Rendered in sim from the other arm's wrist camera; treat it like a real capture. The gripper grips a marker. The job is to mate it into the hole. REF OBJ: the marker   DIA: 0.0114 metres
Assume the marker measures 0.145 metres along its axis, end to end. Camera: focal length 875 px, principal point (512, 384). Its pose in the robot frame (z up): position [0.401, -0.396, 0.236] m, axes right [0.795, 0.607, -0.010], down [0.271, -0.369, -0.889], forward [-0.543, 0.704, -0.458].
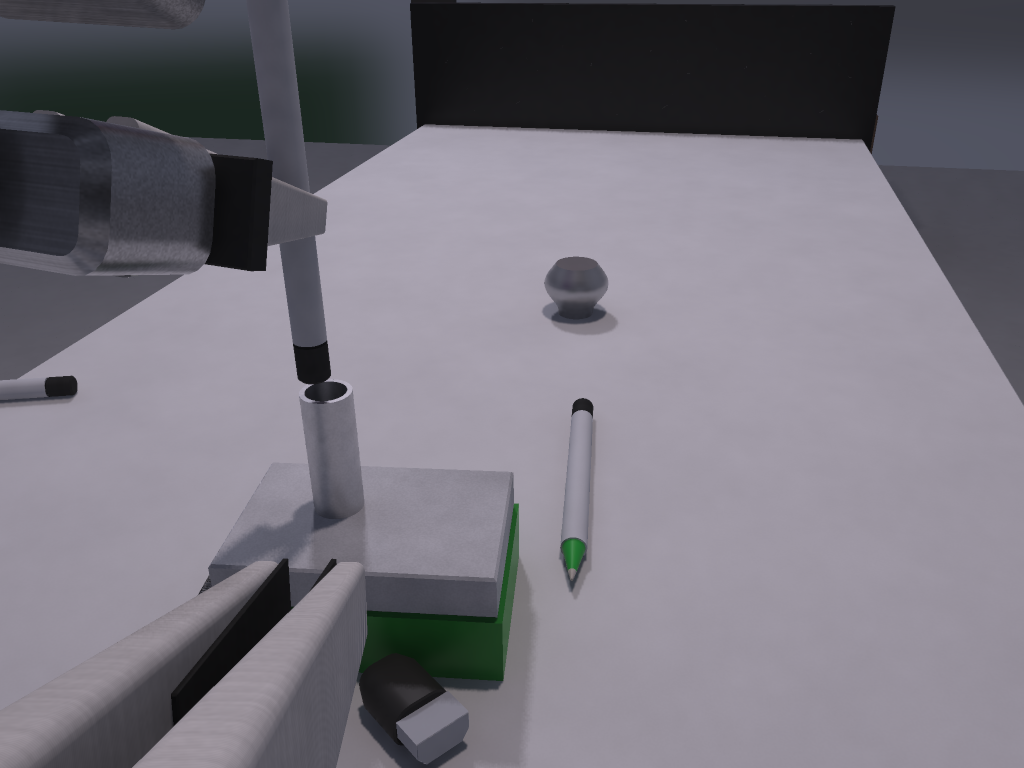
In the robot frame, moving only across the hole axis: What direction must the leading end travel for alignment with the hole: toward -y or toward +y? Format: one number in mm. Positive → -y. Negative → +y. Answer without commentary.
-5

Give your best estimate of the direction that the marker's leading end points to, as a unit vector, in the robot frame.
[0.00, 0.00, -1.00]

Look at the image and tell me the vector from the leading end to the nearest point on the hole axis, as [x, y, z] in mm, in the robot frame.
[-1.5, 5.3, 0.0]

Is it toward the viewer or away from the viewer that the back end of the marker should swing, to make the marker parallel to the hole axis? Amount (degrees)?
0.0°

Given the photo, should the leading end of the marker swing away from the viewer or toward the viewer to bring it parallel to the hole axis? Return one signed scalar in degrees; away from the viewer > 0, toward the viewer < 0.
0.0

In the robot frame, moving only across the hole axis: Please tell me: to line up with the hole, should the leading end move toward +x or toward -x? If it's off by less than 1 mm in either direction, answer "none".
-x

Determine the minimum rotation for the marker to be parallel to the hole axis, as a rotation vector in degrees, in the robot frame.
[0, 0, 0]

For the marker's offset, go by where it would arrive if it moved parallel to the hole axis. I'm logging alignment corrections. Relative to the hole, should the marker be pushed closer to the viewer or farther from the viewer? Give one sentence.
It should be pushed farther from the viewer.

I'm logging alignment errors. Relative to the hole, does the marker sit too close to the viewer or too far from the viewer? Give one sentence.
It sits too close to the viewer.

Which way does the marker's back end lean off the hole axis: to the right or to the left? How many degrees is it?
0.0°
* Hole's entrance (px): (325, 391)
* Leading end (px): (314, 378)
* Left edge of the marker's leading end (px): (300, 379)
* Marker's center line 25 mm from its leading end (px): (306, 311)
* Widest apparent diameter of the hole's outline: 43 px
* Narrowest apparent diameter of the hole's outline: 19 px
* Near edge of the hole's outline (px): (327, 400)
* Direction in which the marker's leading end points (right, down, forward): [0.01, 0.89, 0.46]
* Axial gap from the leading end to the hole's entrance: 8 mm
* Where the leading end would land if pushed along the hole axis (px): (317, 398)
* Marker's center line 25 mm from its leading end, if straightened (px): (306, 311)
